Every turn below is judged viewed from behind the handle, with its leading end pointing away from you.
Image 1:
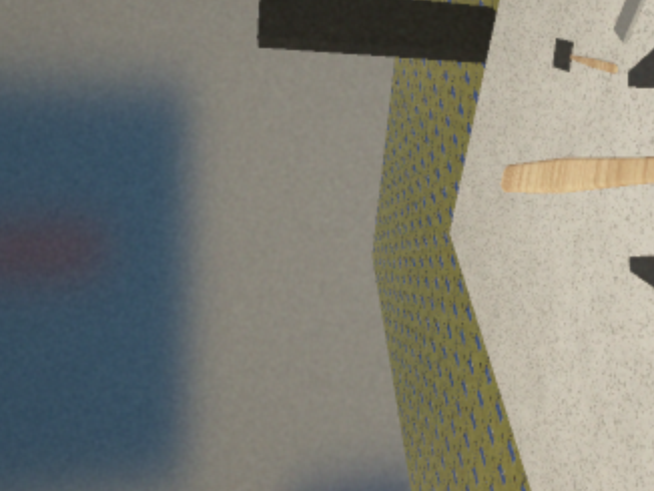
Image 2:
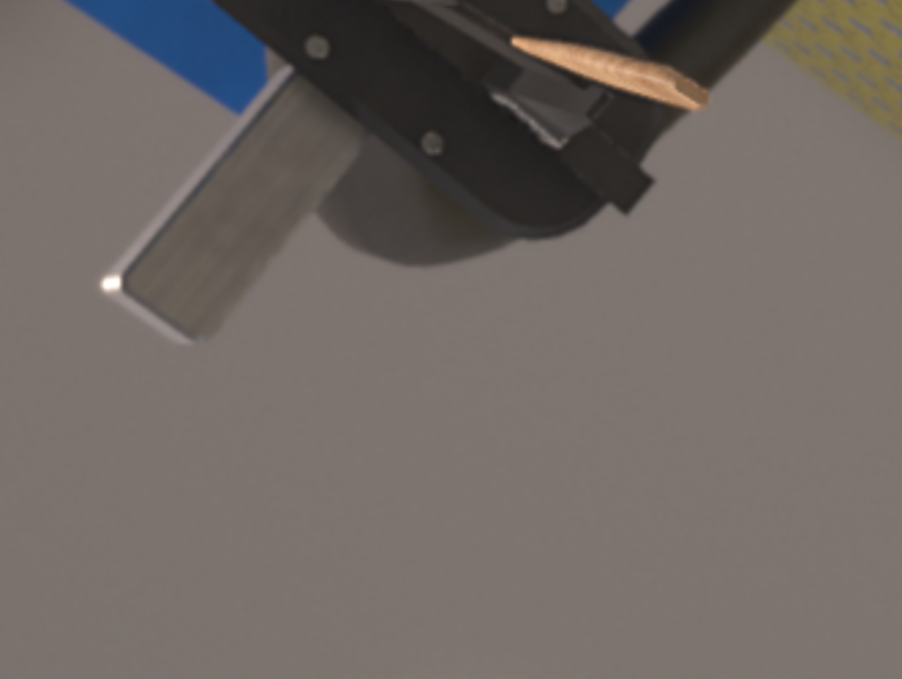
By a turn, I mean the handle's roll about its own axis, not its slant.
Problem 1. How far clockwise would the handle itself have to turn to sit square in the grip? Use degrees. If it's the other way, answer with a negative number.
-10.6
